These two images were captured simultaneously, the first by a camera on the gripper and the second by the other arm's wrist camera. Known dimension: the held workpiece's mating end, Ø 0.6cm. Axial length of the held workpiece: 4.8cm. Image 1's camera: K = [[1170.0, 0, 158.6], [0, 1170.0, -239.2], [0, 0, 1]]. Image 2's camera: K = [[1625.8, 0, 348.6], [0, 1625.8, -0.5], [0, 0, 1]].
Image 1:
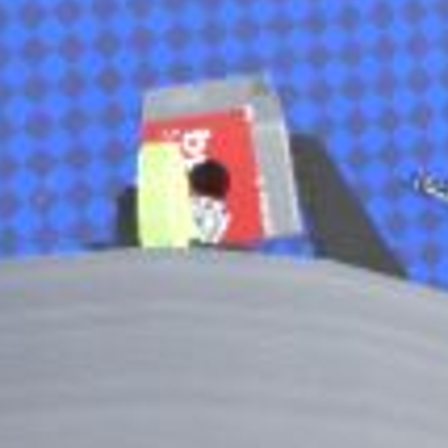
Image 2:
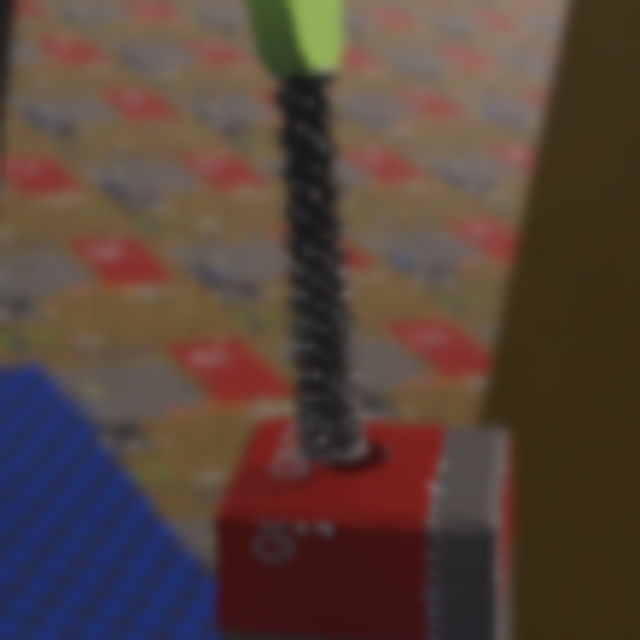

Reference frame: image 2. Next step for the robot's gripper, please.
Tilt the held workpiece's back end 3° right and 16° towards the camera, pivoting on its tip. Move the held workpiece 2 mm right and 4 mm away from the camera. Then slide it straight in.

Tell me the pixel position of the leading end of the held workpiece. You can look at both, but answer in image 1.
[208, 217]

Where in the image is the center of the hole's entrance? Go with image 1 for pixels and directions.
[208, 181]

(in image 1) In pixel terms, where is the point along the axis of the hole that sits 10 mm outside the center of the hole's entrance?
[210, 206]

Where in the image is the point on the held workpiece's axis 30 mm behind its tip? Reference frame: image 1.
[182, 244]

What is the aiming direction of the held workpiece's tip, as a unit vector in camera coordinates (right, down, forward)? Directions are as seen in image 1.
[0.15, 0.26, 0.95]

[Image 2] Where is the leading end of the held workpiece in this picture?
[331, 455]

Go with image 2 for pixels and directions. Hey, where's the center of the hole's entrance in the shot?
[349, 454]

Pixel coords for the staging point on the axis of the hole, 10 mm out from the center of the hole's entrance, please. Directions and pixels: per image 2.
[347, 340]

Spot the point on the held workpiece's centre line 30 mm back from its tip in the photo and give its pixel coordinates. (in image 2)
[302, 82]

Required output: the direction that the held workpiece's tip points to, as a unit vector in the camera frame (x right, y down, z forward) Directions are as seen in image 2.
[0.08, 0.99, -0.10]

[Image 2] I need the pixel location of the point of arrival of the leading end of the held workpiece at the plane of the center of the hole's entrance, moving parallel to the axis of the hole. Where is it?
[331, 479]

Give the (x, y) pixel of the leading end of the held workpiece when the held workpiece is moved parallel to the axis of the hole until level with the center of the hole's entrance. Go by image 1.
[207, 212]

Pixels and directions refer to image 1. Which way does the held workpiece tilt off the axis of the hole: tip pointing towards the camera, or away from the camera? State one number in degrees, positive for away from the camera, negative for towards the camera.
15

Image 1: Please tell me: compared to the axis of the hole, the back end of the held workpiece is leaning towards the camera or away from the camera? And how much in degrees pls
towards, 15°
